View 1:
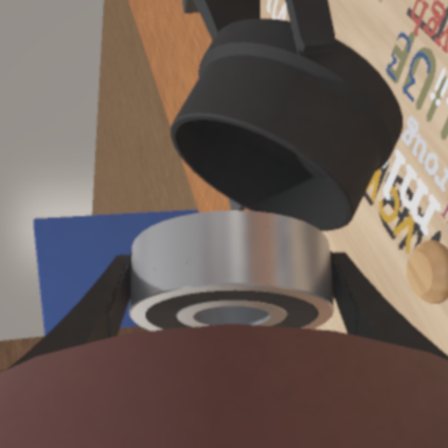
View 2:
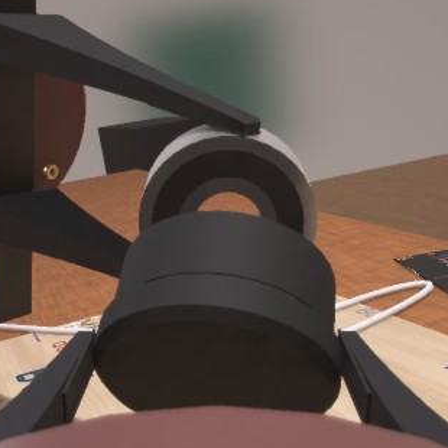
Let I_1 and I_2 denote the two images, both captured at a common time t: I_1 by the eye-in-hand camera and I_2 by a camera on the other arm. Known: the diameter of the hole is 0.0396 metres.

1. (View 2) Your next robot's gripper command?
Swing the held piece's rear end 4 deg right and 28 deg to the near side, pivoting on its leading end. Move the held piece 2.0 mm right and 2.4 mm to the near side. Then push it straight in.

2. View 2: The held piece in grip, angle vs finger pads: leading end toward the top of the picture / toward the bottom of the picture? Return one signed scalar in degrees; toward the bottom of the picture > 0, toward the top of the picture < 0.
0

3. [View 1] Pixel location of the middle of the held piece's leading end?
[230, 252]

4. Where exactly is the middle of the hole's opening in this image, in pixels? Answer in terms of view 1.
[258, 178]

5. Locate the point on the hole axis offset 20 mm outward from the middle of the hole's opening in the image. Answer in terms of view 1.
[214, 260]

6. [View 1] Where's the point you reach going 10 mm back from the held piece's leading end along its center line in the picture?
[231, 300]

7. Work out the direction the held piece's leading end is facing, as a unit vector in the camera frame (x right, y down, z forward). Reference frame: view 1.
[0.00, -0.93, 0.38]

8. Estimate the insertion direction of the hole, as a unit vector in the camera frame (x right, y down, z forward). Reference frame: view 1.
[0.46, -0.85, 0.26]

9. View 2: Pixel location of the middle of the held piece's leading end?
[228, 225]

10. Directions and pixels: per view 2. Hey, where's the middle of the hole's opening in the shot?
[228, 283]

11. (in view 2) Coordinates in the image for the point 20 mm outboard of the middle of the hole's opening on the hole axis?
[239, 210]

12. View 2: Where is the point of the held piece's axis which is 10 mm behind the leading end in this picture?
[227, 209]

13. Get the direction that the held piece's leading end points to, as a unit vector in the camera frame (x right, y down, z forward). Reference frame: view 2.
[0.00, 0.46, -0.89]

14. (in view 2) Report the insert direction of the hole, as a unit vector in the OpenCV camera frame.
[-0.13, 0.80, -0.58]

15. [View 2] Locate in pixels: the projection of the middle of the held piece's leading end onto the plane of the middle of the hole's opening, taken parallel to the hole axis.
[217, 288]

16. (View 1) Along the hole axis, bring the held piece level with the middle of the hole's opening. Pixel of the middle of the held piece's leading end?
[269, 179]

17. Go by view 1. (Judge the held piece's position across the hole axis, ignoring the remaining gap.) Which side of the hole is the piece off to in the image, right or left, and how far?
Right, 2.1 mm
